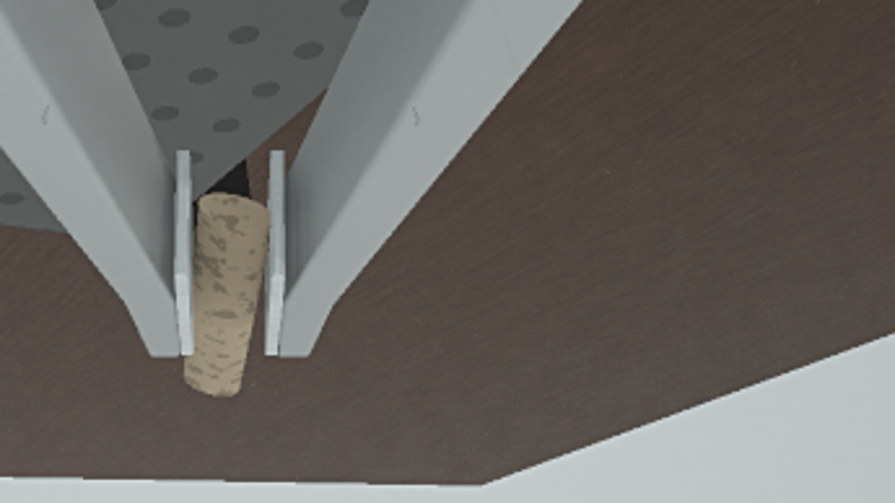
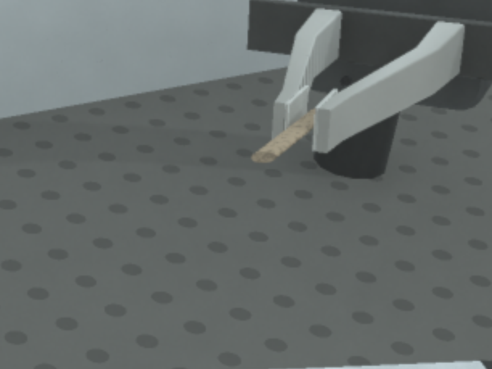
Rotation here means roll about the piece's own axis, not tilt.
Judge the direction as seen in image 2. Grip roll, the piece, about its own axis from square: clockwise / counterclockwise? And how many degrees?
counterclockwise, 15°

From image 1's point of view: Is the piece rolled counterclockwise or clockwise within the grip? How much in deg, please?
clockwise, 15°
